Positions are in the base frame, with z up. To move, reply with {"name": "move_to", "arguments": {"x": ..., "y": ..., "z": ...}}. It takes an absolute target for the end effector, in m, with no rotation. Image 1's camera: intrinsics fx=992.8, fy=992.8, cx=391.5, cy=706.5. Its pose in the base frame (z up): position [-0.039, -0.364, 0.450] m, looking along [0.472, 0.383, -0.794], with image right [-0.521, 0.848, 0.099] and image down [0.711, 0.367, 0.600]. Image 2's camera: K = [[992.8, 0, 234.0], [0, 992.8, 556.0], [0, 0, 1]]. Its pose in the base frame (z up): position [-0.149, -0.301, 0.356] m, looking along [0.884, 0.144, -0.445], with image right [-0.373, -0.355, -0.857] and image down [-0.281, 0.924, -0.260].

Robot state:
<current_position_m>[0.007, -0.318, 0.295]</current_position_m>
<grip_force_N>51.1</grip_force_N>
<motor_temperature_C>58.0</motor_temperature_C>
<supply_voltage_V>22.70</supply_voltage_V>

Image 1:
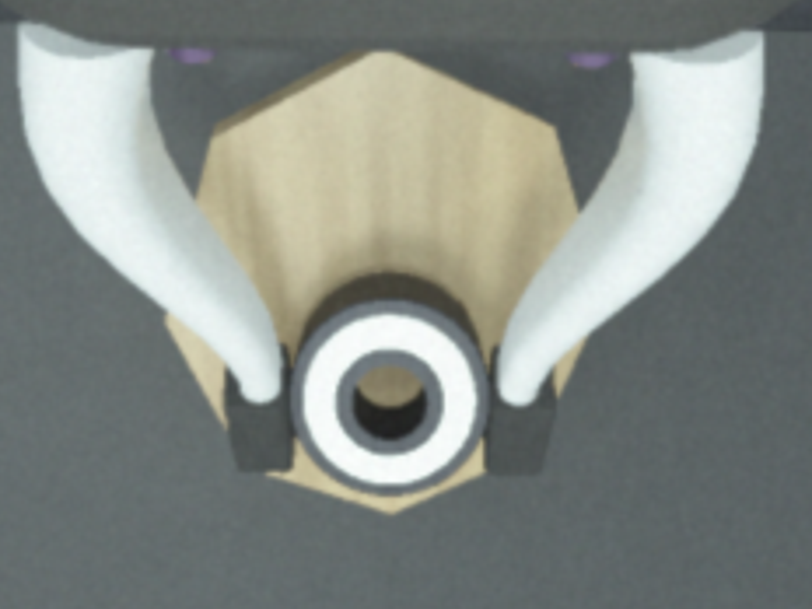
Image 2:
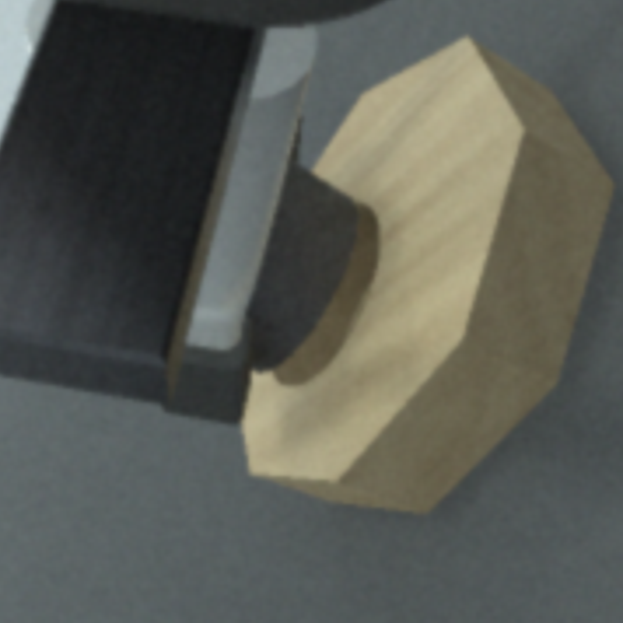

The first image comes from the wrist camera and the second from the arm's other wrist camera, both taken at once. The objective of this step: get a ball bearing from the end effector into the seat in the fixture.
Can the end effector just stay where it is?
{"name": "move_to", "arguments": {"x": 0.007, "y": -0.318, "z": 0.295}}
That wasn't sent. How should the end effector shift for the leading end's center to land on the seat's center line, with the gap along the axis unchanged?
{"name": "move_to", "arguments": {"x": 0.007, "y": -0.318, "z": 0.295}}
